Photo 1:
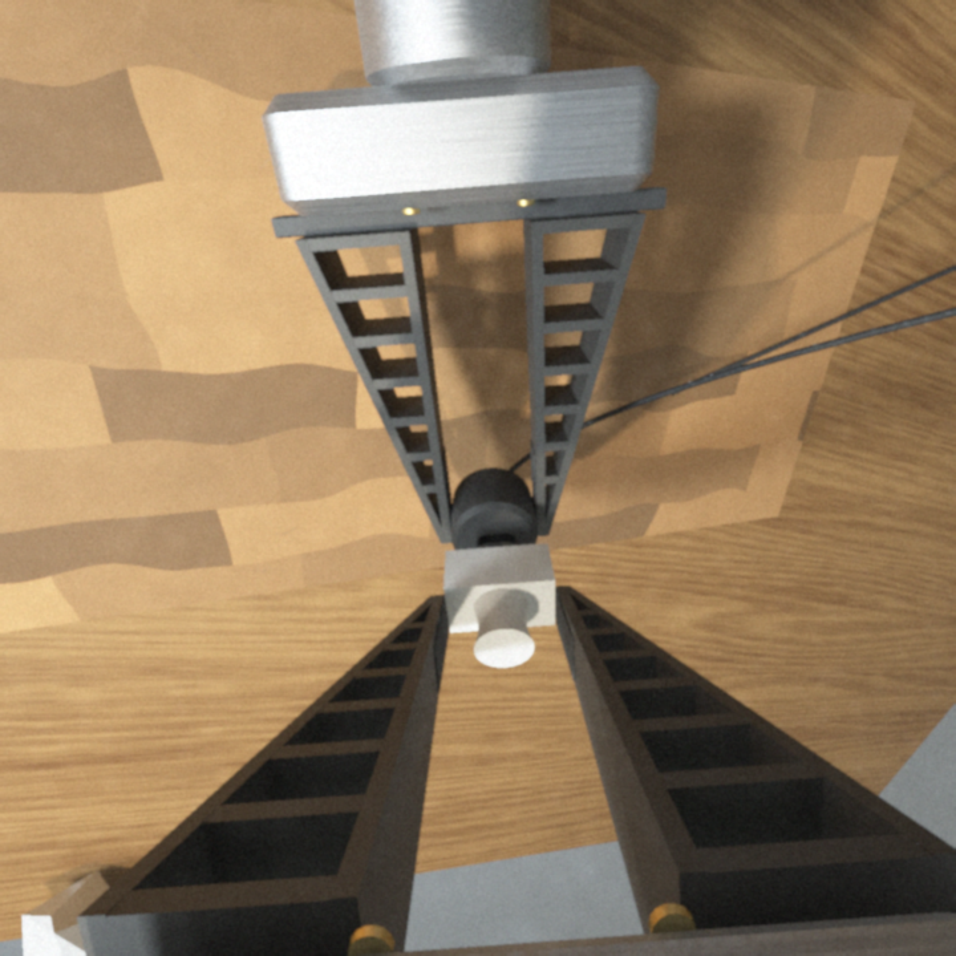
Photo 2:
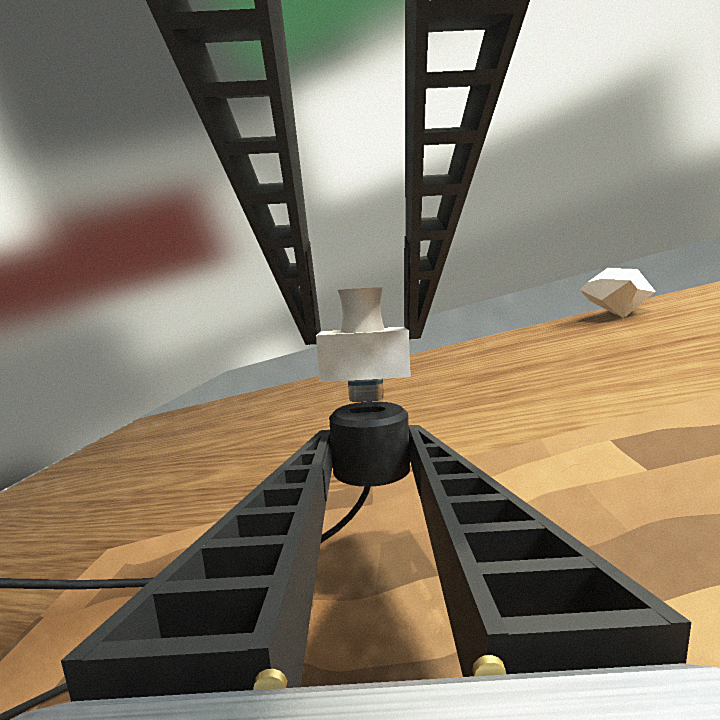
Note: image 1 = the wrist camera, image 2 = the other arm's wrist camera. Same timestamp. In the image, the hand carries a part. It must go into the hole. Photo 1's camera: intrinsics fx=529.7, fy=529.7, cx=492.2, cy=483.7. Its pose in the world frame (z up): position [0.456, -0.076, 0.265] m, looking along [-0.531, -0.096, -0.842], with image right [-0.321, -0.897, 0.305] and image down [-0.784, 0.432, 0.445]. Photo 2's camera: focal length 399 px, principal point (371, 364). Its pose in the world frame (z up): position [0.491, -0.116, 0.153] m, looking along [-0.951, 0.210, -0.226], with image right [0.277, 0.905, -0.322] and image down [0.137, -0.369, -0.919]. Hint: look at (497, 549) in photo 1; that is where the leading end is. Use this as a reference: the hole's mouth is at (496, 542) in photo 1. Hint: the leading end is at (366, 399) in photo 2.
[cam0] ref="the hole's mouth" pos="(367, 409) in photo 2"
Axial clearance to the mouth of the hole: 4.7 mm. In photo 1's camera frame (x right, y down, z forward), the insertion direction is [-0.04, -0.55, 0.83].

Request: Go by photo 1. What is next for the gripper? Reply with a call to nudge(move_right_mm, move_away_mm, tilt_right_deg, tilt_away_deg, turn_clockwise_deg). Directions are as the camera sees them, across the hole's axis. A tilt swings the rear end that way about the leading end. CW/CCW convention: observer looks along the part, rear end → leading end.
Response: nudge(0.0, 0.0, 0, 0, 0)

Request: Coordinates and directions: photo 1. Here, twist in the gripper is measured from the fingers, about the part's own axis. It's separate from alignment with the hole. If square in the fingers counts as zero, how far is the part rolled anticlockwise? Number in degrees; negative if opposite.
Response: 0
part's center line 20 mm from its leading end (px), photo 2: (363, 355)
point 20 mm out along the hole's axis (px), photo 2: (364, 366)
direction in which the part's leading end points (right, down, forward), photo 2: [0.05, 0.99, 0.16]
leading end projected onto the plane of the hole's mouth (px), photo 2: (367, 409)
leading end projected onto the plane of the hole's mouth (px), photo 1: (496, 542)

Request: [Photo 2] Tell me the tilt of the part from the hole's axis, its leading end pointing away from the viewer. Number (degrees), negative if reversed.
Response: 0

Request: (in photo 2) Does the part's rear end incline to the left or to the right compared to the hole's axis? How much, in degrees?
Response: 0°
